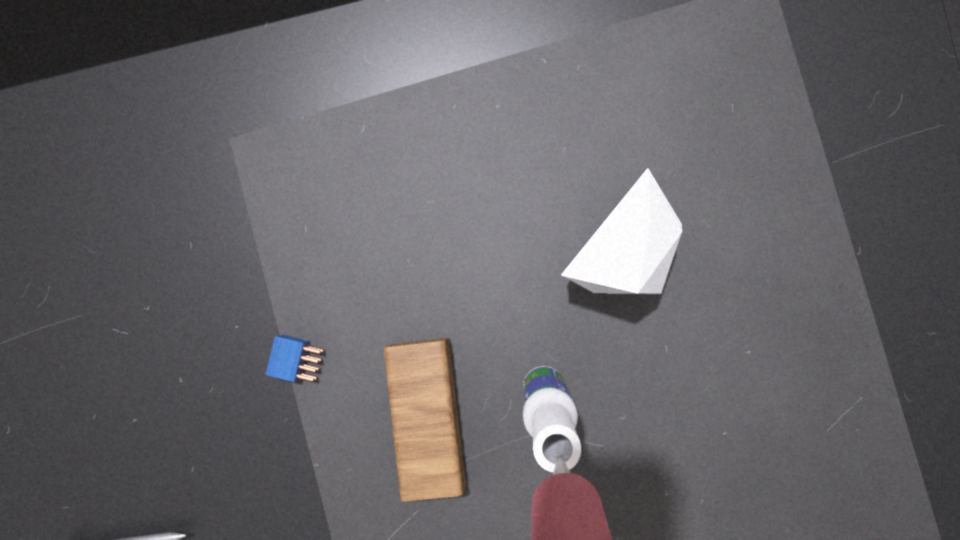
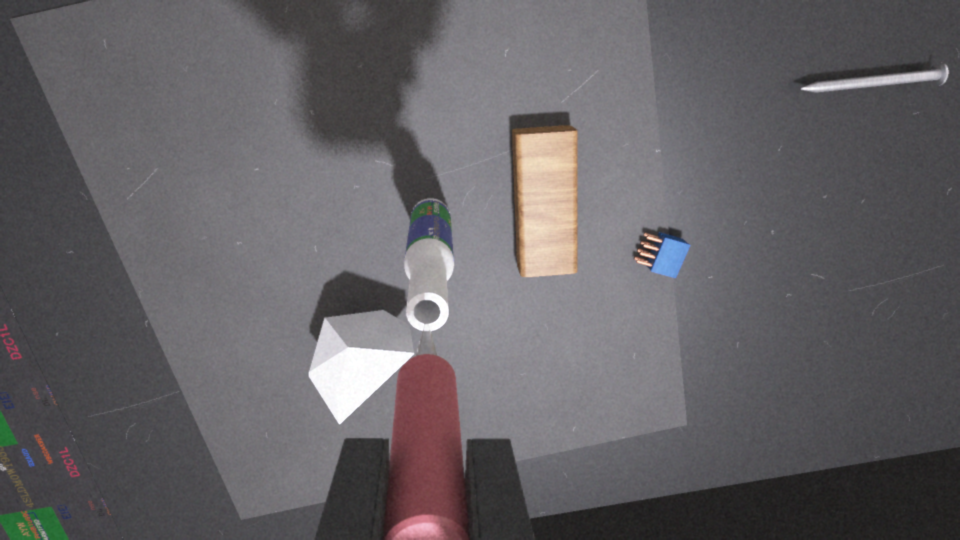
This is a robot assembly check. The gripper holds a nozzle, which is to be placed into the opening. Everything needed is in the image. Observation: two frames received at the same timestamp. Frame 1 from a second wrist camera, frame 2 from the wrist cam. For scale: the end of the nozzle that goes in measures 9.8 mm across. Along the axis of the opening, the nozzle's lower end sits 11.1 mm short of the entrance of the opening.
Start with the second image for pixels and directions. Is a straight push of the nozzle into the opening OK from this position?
Yes. It's lined up and straight, so guide it straight in.
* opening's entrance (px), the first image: [557, 448]
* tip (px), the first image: [559, 458]
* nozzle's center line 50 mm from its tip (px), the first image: [568, 525]
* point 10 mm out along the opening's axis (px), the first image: [559, 457]
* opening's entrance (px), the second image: [427, 312]
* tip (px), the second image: [426, 325]
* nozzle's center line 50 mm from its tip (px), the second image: [426, 399]
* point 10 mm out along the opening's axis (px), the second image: [426, 323]
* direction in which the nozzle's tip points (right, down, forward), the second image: [-0.08, -0.33, 0.94]
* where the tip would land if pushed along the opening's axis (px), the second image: [427, 312]
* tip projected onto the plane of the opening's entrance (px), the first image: [557, 449]
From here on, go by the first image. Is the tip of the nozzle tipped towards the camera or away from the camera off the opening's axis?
towards
